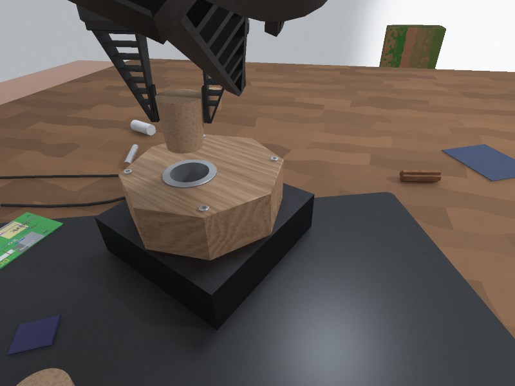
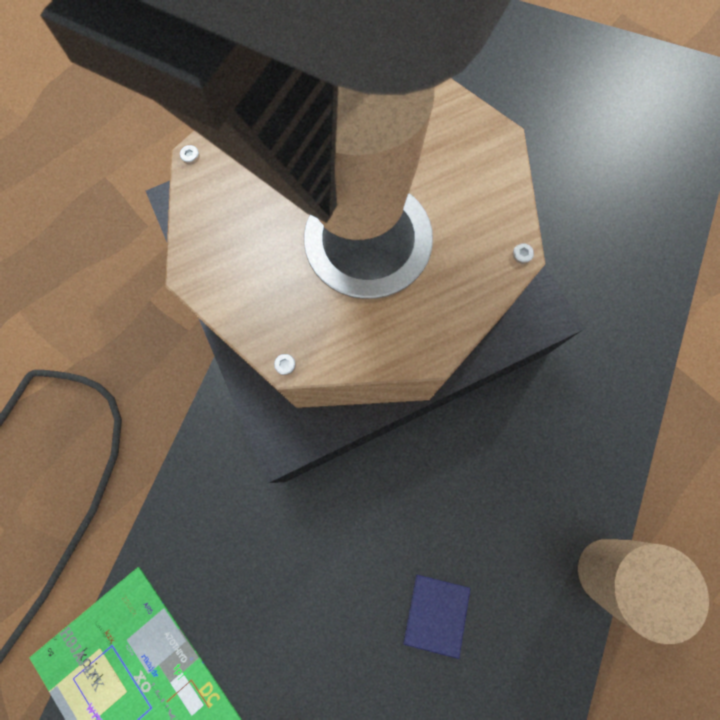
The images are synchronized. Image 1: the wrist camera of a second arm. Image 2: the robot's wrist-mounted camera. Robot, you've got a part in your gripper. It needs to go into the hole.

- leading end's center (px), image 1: [185, 145]
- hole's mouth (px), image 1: [189, 171]
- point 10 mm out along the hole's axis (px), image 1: [187, 160]
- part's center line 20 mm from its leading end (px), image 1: [182, 119]
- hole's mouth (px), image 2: [368, 236]
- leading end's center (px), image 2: [358, 197]
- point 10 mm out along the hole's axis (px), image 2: [368, 220]
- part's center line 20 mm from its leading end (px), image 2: [357, 147]
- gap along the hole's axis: 21.0 mm
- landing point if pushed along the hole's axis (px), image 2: [359, 234]
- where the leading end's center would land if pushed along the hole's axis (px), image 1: [189, 170]

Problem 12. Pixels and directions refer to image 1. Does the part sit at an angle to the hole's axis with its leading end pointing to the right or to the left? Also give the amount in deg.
left, 3°

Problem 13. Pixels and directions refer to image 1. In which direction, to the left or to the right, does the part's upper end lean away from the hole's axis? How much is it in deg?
right, 3°

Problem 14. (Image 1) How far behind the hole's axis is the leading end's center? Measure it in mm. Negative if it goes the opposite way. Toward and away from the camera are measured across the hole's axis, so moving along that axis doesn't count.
2.8

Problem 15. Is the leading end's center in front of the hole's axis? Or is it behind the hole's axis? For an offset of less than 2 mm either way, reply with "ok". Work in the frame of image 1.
behind
